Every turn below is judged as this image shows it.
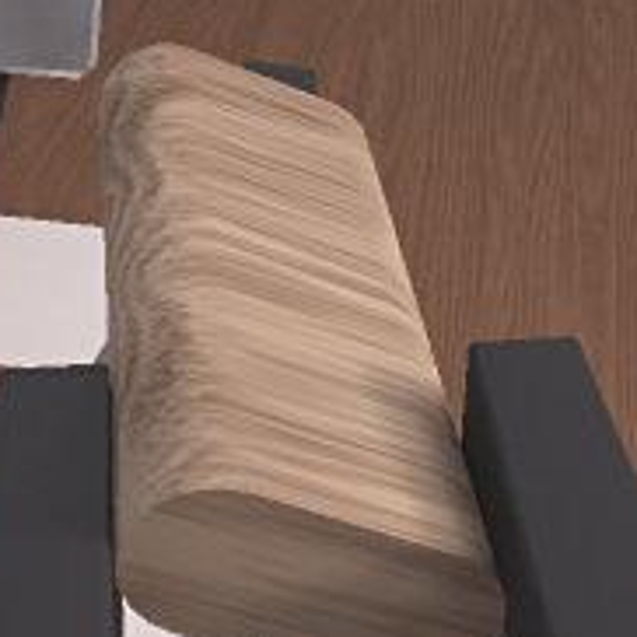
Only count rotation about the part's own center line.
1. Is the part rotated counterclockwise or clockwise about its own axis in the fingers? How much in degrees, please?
Clockwise, 26 deg
